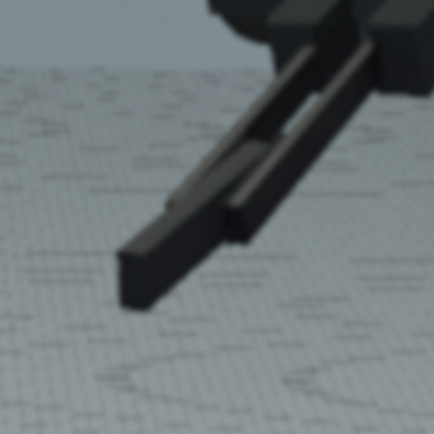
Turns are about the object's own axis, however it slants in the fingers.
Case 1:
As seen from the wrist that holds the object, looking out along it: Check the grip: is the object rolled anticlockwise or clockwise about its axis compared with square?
anticlockwise

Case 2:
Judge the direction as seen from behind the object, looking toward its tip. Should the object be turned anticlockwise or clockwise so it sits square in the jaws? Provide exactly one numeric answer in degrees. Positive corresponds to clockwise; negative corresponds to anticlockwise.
7

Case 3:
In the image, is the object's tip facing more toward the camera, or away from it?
toward
